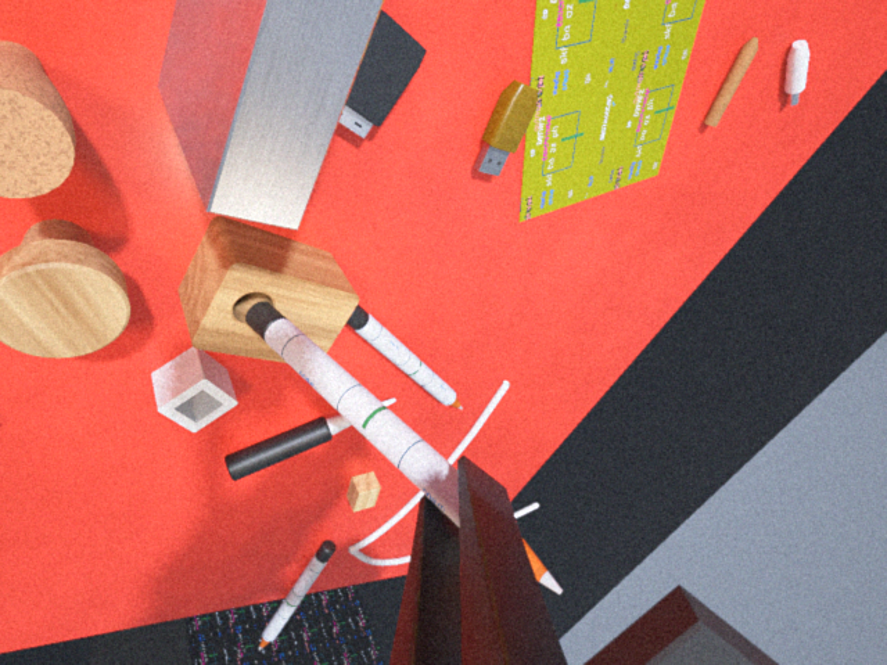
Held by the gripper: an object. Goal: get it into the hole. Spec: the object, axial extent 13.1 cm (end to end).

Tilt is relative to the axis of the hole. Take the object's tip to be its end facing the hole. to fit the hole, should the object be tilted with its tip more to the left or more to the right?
right
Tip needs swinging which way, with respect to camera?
Away from the camera.
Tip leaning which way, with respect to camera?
Toward the camera.
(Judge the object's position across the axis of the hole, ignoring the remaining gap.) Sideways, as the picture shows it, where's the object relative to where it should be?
Too far right
